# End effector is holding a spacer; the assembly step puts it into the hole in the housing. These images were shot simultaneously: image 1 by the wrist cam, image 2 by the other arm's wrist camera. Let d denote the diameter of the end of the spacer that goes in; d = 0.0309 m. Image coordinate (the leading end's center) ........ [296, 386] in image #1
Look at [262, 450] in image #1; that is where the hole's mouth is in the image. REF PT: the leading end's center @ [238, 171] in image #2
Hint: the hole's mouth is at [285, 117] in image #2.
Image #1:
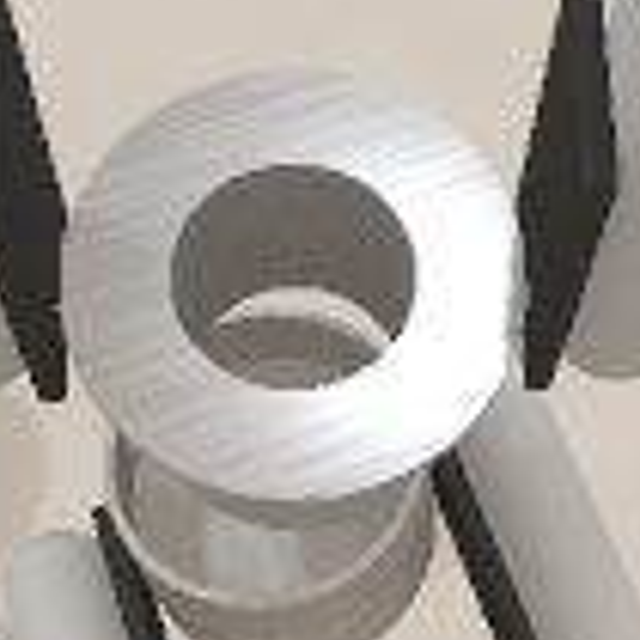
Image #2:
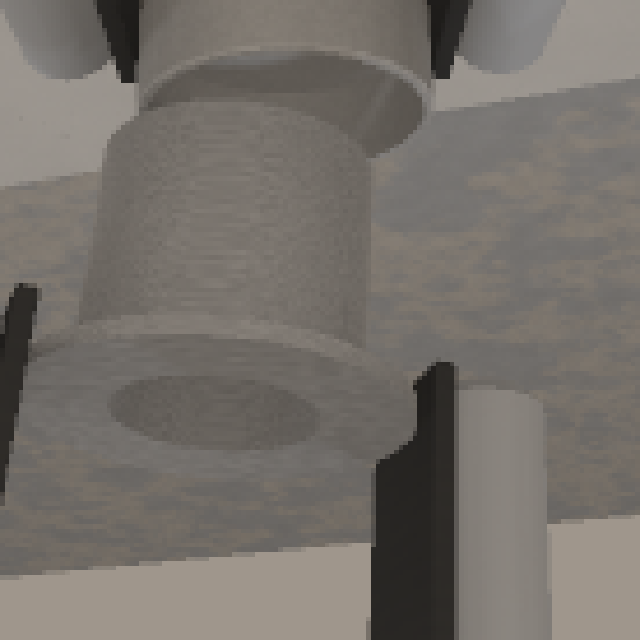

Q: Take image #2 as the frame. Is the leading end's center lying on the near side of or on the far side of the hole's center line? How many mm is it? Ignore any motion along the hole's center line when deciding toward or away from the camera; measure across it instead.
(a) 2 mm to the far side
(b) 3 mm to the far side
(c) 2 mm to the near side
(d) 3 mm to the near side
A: b

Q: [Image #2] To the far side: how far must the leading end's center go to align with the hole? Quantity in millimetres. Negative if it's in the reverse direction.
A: -3

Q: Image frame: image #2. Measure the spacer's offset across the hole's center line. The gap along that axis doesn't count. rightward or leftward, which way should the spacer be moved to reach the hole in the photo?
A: rightward

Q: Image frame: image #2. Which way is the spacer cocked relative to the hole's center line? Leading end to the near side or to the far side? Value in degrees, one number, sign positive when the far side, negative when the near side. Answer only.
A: 6

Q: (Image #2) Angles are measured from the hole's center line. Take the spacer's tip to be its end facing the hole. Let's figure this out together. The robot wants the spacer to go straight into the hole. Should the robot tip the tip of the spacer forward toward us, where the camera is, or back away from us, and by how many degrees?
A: Forward toward us, 6 degrees.

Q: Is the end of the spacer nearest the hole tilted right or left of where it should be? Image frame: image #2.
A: right

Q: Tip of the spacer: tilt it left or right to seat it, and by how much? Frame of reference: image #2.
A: Left by 5°
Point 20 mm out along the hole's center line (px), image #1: [234, 369]
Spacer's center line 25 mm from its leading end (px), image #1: [294, 290]
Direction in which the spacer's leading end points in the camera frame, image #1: [-0.04, 0.37, 0.93]
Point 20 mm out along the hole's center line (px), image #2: [287, 284]
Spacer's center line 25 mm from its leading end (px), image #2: [218, 380]
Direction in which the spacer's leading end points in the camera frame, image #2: [0.06, -0.81, 0.58]
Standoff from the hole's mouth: 5 mm
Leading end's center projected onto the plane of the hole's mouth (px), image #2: [238, 129]
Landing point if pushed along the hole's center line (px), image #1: [302, 407]

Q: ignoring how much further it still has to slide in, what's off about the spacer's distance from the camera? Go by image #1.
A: it's too far

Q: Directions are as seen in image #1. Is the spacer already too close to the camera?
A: No
